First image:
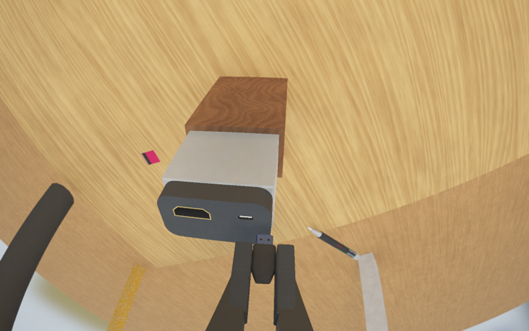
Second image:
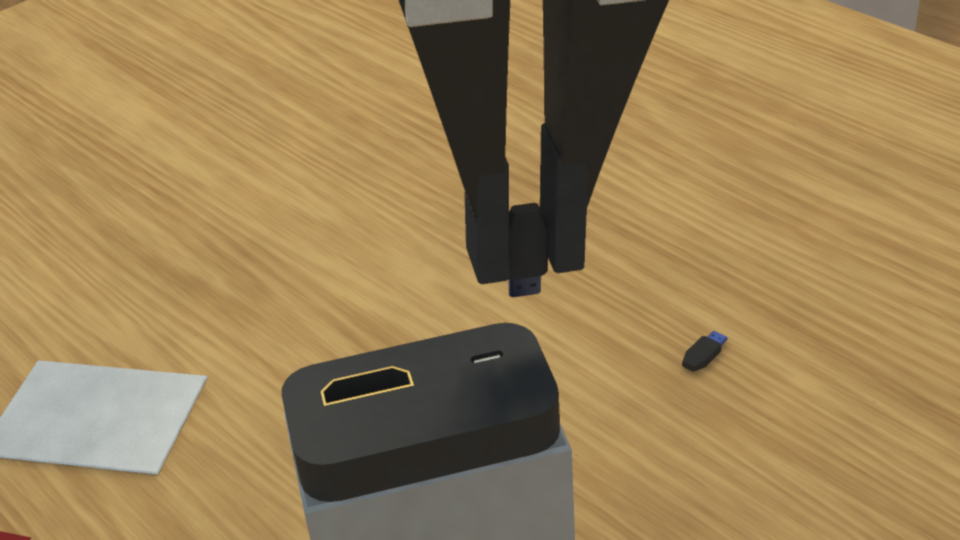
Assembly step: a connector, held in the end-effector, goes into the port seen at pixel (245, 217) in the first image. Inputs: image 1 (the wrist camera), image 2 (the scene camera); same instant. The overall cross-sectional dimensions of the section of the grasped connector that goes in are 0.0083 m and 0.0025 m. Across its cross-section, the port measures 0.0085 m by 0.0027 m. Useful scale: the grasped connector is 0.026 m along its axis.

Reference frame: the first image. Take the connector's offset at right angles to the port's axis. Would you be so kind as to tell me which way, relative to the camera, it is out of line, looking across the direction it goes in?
Toward the camera
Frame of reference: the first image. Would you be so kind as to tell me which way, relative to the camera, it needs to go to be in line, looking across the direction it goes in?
Away from the camera
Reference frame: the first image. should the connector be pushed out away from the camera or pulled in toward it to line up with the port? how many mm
pushed out away from the camera, 5.4 mm
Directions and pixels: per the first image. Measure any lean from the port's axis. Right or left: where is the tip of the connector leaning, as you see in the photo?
left
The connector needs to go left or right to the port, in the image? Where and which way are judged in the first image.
Left
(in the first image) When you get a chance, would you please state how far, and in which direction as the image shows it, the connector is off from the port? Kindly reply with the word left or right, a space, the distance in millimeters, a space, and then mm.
right 11.3 mm
